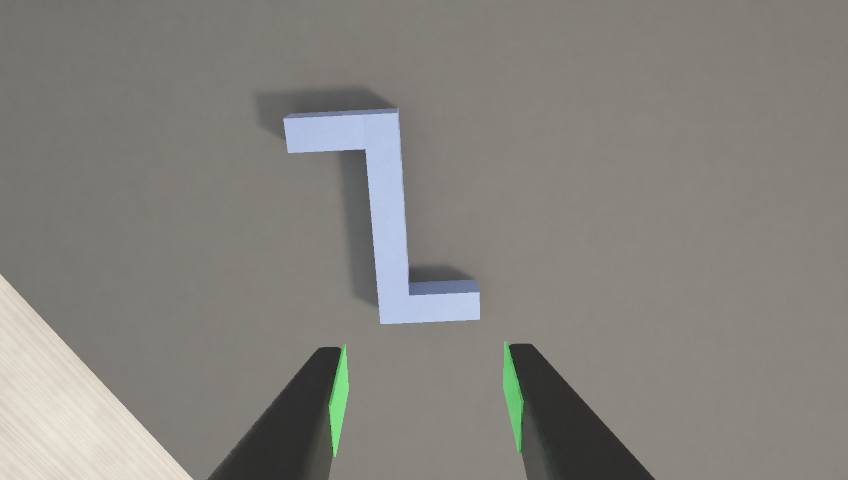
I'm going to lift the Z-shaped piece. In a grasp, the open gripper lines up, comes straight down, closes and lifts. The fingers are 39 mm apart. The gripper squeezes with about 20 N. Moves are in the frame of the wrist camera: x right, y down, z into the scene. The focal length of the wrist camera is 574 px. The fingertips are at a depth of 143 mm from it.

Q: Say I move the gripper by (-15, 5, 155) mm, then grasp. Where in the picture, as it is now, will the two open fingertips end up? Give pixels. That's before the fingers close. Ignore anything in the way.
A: (358, 309) and (433, 308)

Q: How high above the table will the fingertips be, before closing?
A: 6 mm

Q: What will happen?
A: A finger hits the Z-shaped piece on the way in.

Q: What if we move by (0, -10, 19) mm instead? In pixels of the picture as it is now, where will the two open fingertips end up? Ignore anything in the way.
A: (354, 315) and (493, 313)

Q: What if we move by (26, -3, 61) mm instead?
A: (442, 321) and (552, 319)
